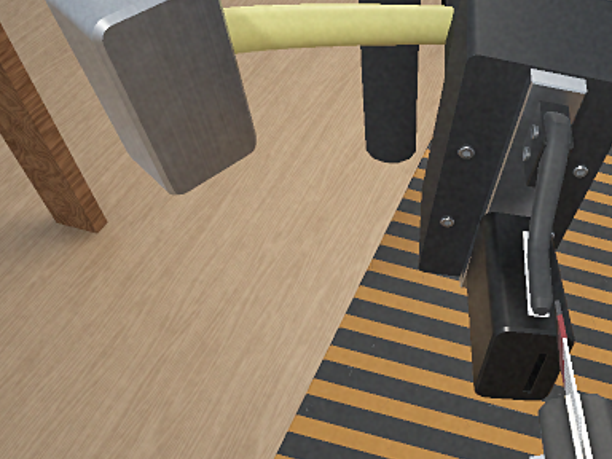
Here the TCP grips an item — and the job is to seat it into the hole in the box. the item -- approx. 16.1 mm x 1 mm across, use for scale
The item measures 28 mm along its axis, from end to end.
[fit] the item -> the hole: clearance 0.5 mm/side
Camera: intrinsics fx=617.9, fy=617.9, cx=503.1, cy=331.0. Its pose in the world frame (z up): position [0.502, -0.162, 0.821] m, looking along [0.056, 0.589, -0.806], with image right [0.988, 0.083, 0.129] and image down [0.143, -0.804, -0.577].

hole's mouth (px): (535, 373)
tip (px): (558, 327)
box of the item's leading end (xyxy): [554, 300, 561, 351]
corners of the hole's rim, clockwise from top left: (540, 354), (547, 355), (530, 392), (523, 391)
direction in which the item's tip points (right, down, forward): [-0.09, -0.74, 0.66]
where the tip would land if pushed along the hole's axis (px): (544, 259)

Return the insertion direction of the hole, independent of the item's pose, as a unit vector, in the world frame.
[-0.16, 0.98, -0.12]

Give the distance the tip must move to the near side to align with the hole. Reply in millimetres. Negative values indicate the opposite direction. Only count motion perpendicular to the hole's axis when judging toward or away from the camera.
-42.7

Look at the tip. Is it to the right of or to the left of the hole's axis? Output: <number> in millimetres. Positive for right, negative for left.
+7.4

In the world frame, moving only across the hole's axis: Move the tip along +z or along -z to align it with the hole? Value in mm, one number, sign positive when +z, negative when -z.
-42.8

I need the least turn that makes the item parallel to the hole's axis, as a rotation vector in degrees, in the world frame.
[0, 0, 0]

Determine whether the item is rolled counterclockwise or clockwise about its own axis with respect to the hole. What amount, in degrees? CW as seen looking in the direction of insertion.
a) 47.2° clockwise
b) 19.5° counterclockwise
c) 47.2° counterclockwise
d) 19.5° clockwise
b

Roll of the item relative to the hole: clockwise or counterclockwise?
counterclockwise
